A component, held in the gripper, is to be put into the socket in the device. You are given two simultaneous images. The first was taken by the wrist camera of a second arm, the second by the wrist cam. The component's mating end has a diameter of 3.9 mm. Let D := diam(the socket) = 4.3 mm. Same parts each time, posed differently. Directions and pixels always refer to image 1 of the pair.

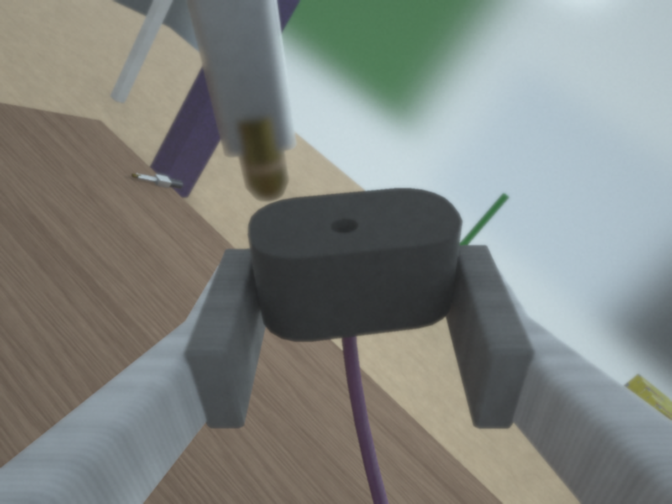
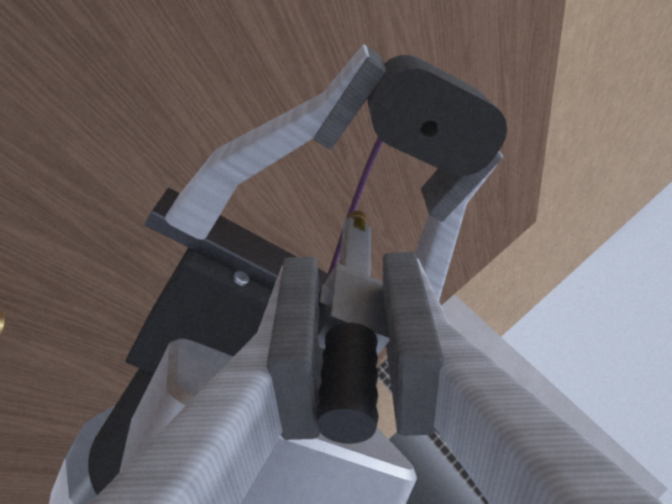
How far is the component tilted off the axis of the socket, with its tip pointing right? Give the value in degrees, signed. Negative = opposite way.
2

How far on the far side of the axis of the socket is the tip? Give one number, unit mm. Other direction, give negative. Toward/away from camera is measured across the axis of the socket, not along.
-20.8

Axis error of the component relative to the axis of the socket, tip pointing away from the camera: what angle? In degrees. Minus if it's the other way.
4

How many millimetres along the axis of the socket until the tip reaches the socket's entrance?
16.2 mm

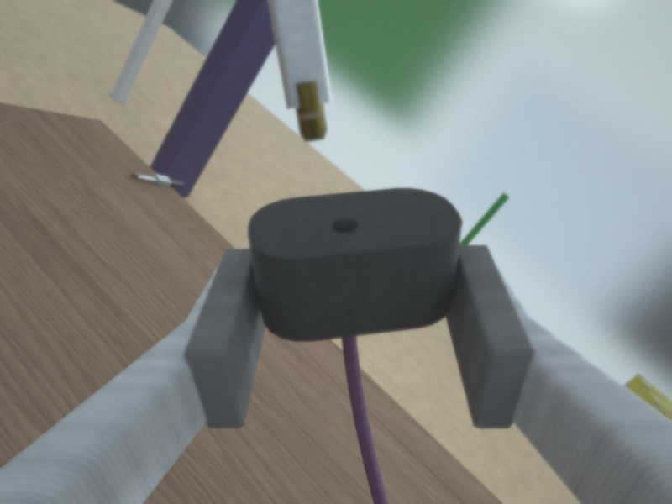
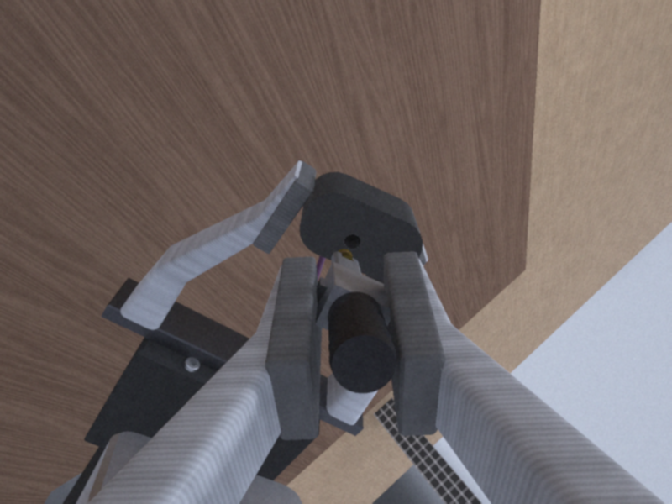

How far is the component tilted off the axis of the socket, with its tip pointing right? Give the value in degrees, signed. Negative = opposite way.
6

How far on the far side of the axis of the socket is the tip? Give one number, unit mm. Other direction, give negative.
1.4

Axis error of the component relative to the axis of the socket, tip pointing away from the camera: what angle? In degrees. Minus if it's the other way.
-14

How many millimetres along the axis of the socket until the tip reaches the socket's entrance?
13.0 mm

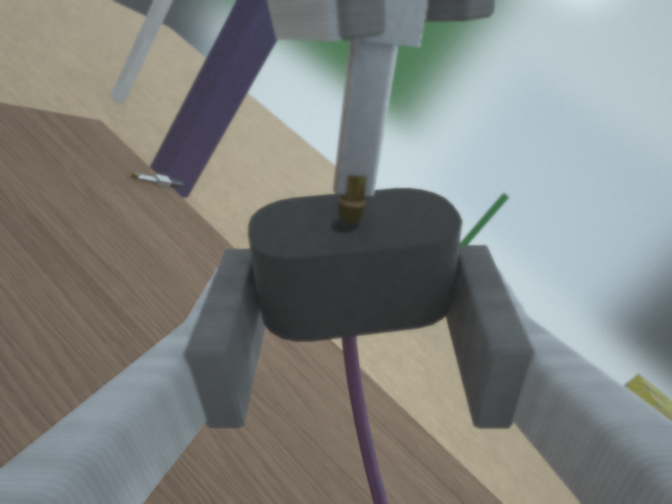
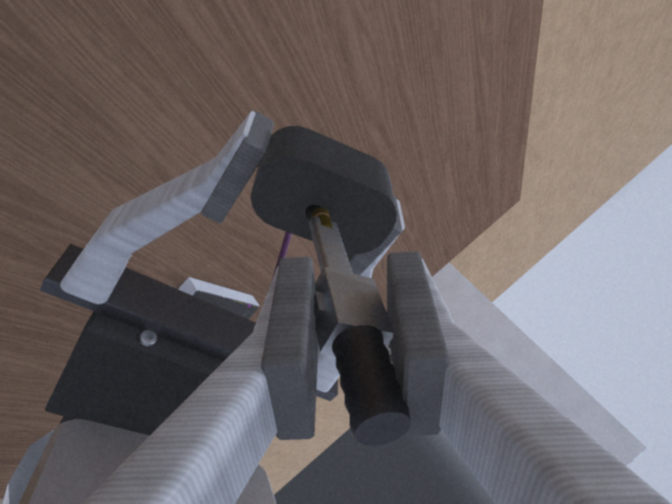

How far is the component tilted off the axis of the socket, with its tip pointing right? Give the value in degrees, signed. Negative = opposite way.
-8

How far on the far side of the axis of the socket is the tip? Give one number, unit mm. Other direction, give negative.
0.9

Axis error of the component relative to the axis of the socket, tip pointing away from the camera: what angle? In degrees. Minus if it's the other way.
-6

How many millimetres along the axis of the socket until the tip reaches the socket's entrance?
0.4 mm

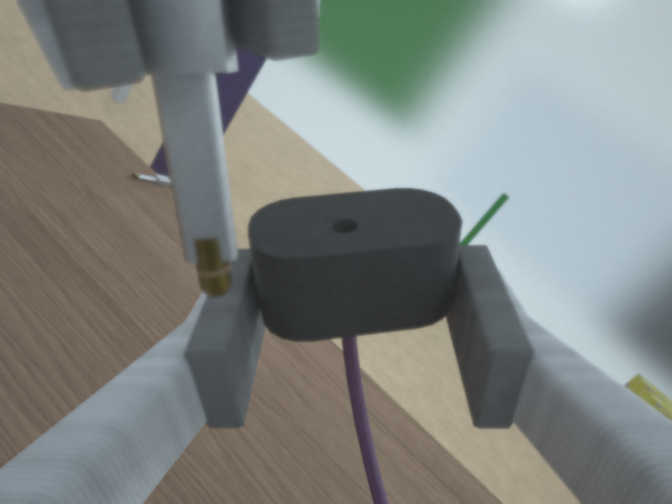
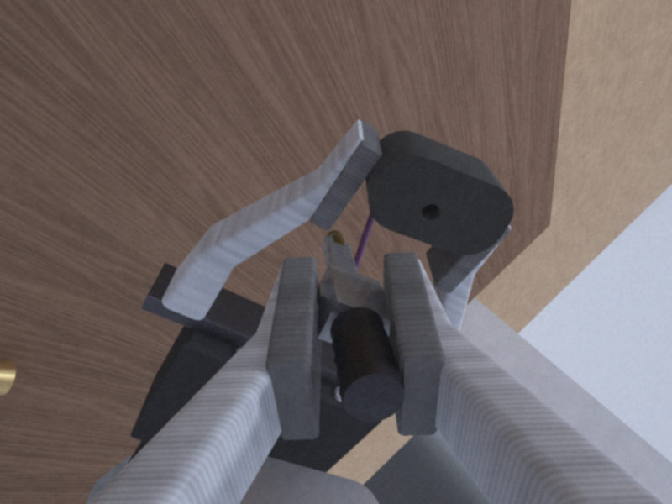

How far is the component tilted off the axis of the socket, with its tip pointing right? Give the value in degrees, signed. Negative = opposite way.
-2

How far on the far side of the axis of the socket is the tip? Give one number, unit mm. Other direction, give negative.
-13.2

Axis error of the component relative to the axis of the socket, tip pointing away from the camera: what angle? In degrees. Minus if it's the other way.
-11

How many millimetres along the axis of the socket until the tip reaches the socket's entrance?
0.4 mm

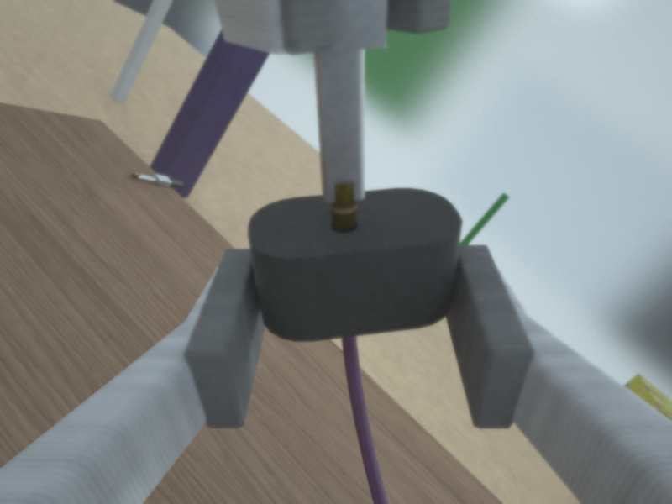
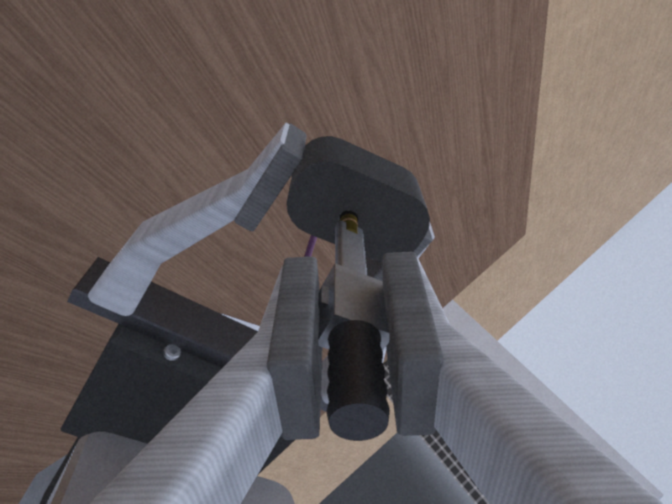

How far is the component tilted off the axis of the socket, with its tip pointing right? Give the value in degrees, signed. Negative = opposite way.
0

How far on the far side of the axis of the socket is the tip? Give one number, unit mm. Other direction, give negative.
0.0

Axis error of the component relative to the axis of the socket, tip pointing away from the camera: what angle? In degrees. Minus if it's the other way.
0

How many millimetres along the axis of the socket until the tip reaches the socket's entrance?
0.2 mm

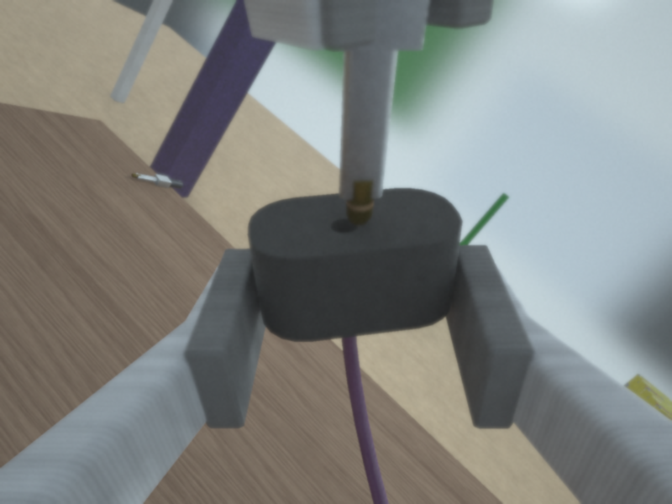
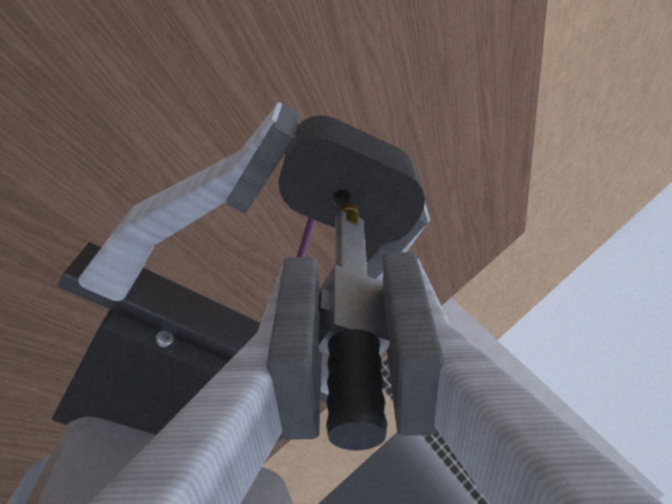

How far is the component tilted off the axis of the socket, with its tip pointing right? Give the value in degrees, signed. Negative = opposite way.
-4

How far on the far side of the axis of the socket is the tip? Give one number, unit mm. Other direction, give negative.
-0.4

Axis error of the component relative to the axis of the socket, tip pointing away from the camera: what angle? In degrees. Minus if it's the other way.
6

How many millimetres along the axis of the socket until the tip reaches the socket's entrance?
1.1 mm
